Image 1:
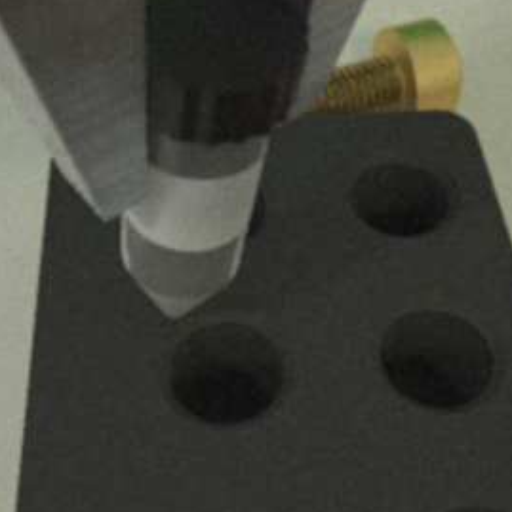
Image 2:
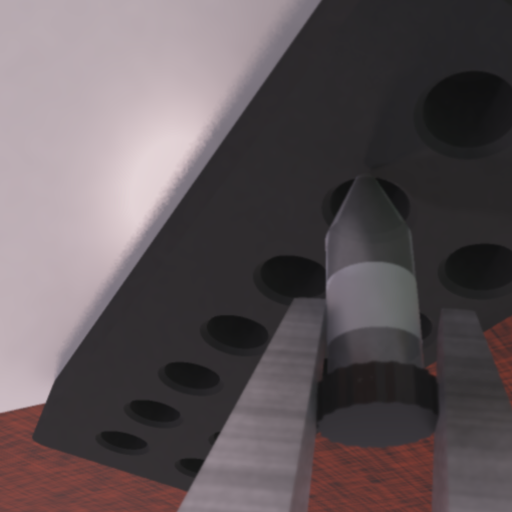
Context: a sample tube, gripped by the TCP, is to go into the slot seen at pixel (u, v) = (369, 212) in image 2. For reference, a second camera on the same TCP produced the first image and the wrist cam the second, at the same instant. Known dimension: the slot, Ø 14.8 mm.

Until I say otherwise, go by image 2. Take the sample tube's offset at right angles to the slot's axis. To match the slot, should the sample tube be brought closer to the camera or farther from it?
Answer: Farther
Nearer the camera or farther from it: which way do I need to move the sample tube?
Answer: Farther from it.
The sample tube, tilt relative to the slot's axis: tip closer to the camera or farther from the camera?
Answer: Closer
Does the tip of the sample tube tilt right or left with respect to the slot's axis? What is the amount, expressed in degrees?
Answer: 7.2 degrees left
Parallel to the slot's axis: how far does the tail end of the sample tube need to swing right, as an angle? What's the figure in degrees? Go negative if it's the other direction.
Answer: -7.2
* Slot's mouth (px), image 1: (226, 365)
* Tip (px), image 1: (174, 306)
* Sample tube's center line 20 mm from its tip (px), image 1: (186, 207)
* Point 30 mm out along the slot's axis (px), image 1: (216, 212)
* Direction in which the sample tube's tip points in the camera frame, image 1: [-0.17, 0.54, 0.83]
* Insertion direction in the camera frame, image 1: [-0.01, 0.54, 0.84]
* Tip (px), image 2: (365, 180)
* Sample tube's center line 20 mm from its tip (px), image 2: (370, 280)
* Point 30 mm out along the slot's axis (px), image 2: (355, 351)
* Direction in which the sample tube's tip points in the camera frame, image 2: [-0.02, -0.84, 0.54]
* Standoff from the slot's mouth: 2.3 mm
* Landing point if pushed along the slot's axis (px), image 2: (366, 171)
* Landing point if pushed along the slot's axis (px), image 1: (176, 316)
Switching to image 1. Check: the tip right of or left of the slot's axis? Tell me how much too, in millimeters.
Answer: 5.6 mm left
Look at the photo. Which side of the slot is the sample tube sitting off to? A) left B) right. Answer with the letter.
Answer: A
